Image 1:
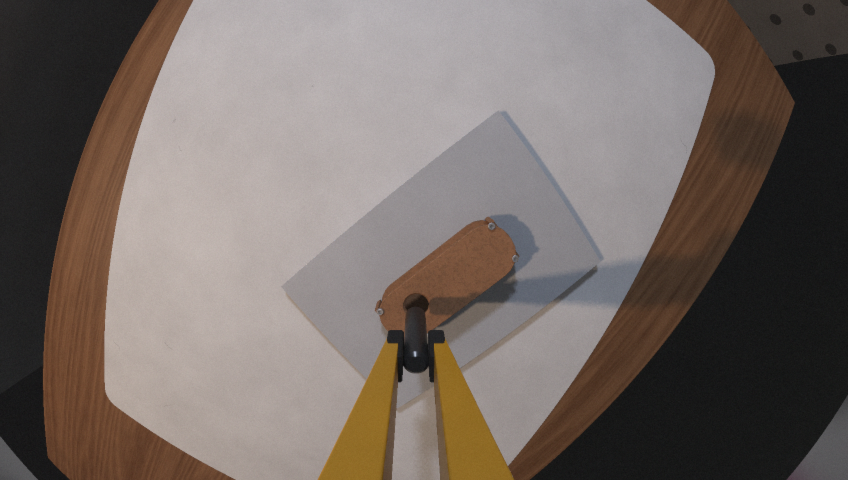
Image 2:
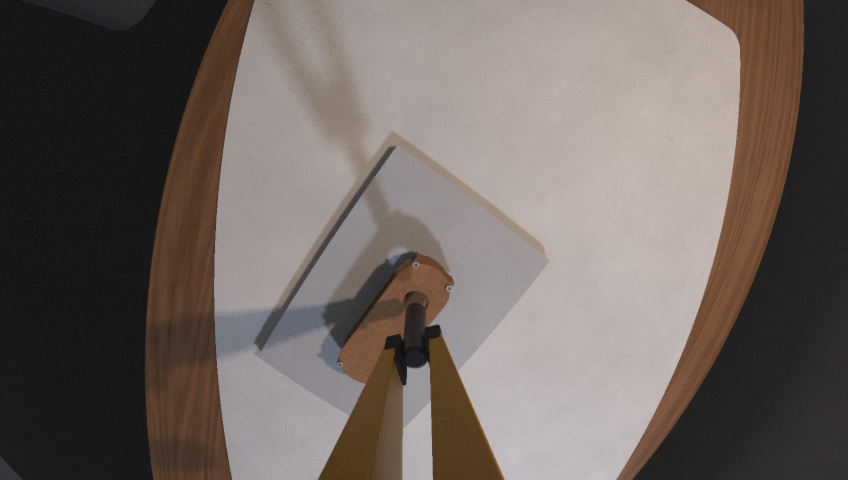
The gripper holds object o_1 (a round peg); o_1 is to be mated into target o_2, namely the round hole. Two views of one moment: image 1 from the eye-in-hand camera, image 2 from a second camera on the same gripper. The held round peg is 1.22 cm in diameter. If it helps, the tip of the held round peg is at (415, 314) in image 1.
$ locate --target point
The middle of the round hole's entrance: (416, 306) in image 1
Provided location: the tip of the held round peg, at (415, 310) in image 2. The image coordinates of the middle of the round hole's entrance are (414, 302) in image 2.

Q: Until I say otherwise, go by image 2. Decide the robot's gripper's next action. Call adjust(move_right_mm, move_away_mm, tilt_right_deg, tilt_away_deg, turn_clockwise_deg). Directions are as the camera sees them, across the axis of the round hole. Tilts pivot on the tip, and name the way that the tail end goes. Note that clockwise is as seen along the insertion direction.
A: adjust(-0.8, 0.4, 0, 0, 0)
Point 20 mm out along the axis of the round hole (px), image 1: (417, 318)
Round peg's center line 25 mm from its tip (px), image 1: (415, 332)
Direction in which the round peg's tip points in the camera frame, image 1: [-0.01, -0.22, 0.98]
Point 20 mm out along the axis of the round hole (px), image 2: (414, 314)
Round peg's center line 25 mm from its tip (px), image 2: (415, 328)
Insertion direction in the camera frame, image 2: [0.00, -0.22, 0.98]
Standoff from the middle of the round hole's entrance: 14.5 mm
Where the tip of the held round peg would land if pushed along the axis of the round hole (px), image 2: (415, 302)
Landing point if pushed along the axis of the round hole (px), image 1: (415, 306)
